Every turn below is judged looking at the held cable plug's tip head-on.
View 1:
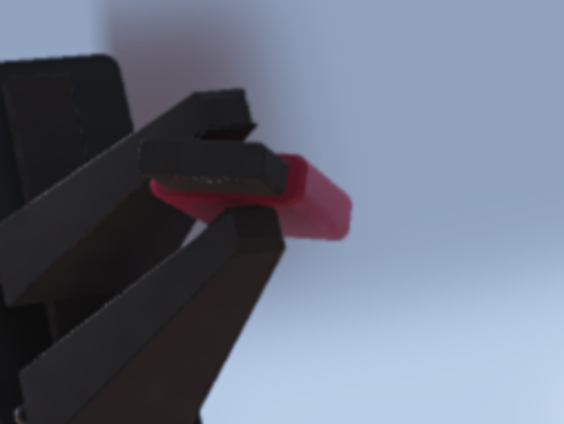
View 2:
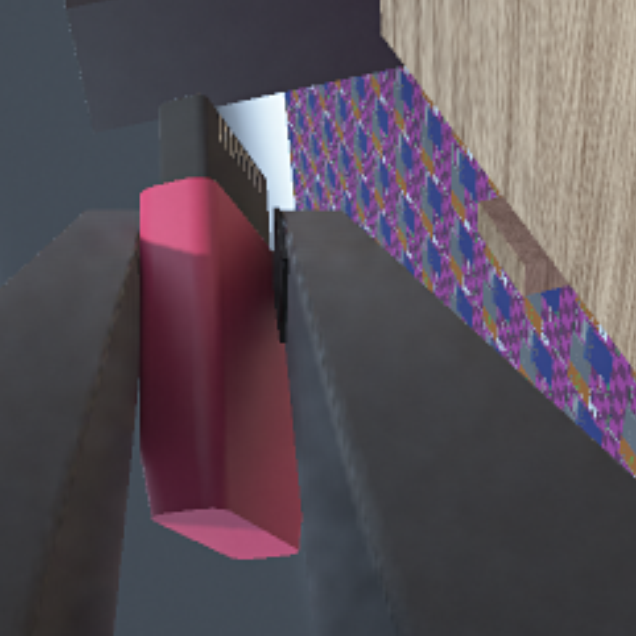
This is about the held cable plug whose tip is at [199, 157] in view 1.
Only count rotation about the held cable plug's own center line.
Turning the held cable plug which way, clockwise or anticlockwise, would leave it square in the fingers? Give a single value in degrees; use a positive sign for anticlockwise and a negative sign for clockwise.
22
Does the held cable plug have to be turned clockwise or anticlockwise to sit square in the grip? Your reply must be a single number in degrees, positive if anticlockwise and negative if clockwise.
22
